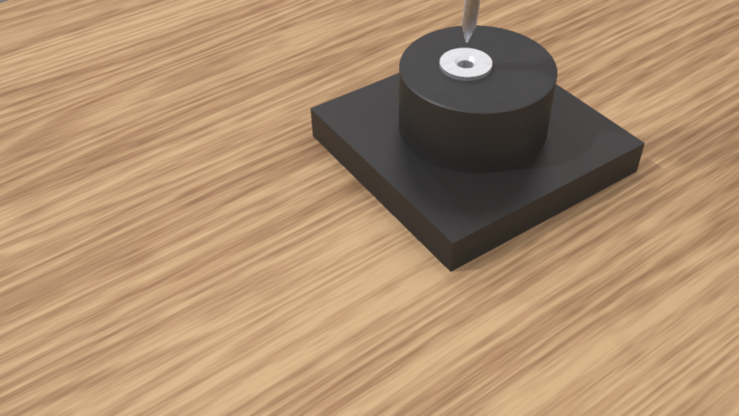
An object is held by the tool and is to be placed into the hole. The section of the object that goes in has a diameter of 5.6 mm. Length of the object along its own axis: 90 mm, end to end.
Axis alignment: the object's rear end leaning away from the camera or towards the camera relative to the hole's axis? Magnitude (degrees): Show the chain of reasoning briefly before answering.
Tip at x=466, y=41
10 mm back along its center line: x=469, y=20
If it were straight, that would be at x=468, y=18
The difference has a component of 1.9 px towards the camera
At about 1.39 px/mm, that's 1.9 / 1.39 = 1.4 mm
Its rear end leans asin(1.4 / 10) = 8° that way, so its tip points away from the camera
Answer: towards, 8°
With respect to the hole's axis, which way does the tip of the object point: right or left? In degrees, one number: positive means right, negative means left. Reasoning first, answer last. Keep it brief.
Tip at x=466, y=41
10 mm back along its center line: x=469, y=20
If it were straight, that would be at x=468, y=18
The difference has a component of 1.4 px right
At about 2.73 px/mm, that's 1.4 / 2.73 = 0.5 mm
Its rear end leans asin(0.5 / 10) = 3° that way, so its tip points left
Answer: -3
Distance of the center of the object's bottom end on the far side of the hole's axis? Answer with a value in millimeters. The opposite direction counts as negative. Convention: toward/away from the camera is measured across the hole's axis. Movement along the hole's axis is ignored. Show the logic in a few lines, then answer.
Tip at x=466, y=41, hole at x=465, y=62
Gap along the axis ≈ 10.5 mm
Pushed straight in, it lands at x=464, y=65
Its miss has a component of 3.6 px towards the camera
Scale that way ≈ 1.43 px/mm
Offset = 3.6 / 1.43 = 2.5 mm
Answer: -2.5
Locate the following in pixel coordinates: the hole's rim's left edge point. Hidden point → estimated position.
x=457, y=61
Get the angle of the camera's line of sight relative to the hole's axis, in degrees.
57°
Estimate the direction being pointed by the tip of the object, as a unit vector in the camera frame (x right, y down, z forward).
[-0.02, 0.62, 0.78]
